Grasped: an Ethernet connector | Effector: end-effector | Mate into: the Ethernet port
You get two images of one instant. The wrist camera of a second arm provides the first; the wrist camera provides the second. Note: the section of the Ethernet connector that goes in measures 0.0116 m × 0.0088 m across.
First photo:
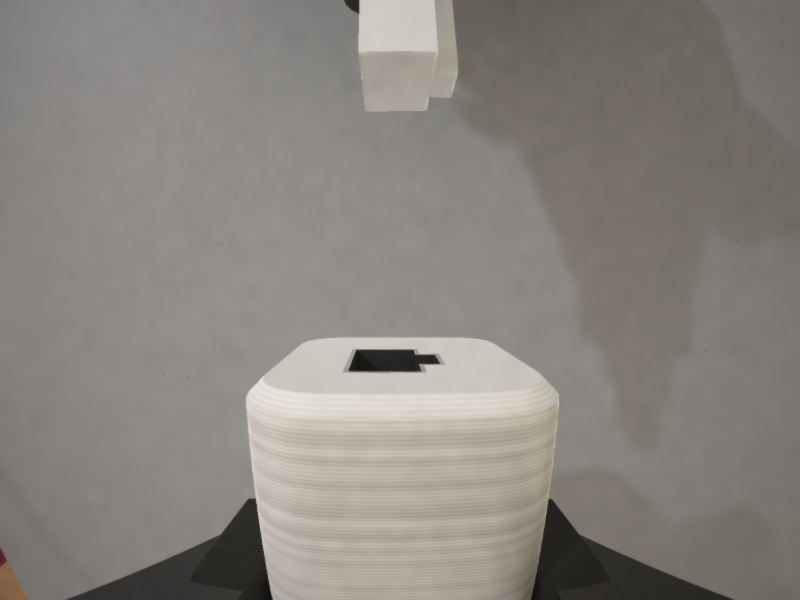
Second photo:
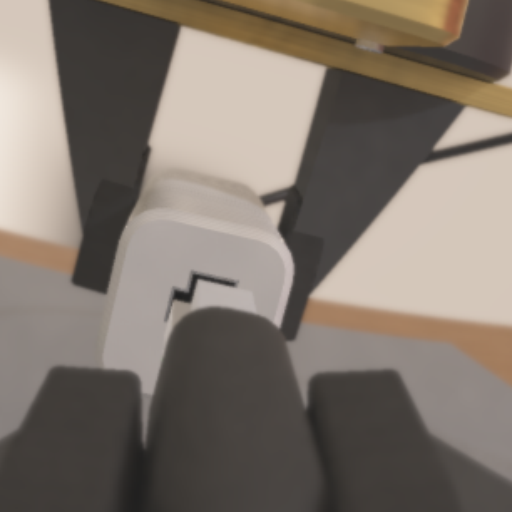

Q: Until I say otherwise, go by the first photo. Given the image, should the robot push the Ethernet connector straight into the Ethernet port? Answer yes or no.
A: No. Tilt the Ethernet connector's rear end 4.5° to the near side, pivoting on its tip. Move the Ethernet connector 1.1 mm left and 6.8 mm to the far side. Then push it straight in.
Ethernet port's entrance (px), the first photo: (384, 359)
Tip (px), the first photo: (397, 86)
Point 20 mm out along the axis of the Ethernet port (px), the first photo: (385, 171)
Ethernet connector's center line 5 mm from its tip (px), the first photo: (396, 44)
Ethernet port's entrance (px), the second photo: (205, 312)
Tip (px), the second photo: (213, 327)
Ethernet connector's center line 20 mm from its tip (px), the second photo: (218, 408)
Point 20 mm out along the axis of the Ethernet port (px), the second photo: (207, 357)
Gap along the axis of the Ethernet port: 27.0 mm
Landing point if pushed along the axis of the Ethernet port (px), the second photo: (209, 271)
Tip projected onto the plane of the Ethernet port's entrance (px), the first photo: (396, 374)
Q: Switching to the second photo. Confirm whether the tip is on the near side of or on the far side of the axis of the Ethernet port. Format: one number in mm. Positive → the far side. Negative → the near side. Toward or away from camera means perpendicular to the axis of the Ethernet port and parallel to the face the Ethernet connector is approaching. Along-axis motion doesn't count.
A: -6.8
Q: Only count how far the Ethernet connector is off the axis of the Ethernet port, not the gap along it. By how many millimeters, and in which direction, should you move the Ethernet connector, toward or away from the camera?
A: 6.8 mm away from the camera
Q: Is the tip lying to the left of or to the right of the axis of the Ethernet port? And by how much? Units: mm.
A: 0.9 mm right
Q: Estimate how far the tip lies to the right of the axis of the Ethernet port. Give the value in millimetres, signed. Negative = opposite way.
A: 0.9
